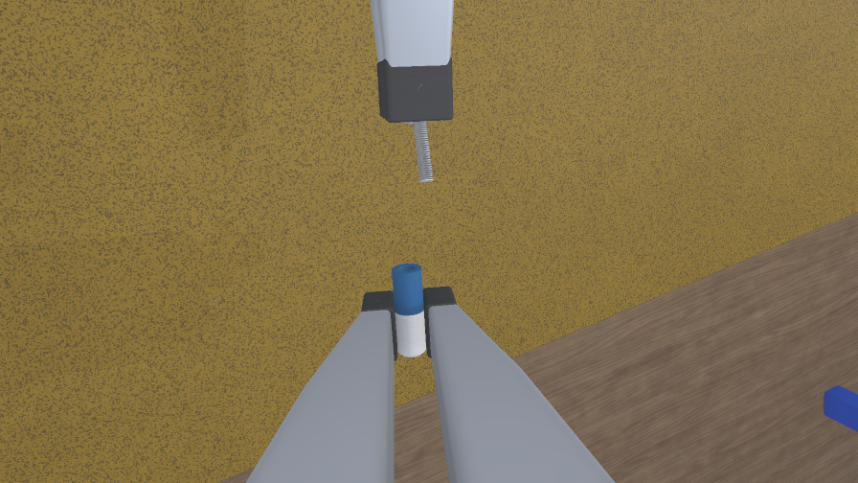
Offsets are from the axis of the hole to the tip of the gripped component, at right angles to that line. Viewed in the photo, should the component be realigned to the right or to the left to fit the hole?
Left

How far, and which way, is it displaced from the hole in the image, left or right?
7 mm right

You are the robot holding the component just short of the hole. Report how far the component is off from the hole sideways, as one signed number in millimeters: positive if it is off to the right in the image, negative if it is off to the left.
+7 mm

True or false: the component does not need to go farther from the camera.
False

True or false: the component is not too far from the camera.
True

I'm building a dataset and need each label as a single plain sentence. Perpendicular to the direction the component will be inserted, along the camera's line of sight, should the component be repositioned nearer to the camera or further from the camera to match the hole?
It should be repositioned further from the camera.

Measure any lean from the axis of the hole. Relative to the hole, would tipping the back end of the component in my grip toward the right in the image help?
Yes

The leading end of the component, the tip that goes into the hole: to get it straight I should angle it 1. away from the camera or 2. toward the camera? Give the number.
1
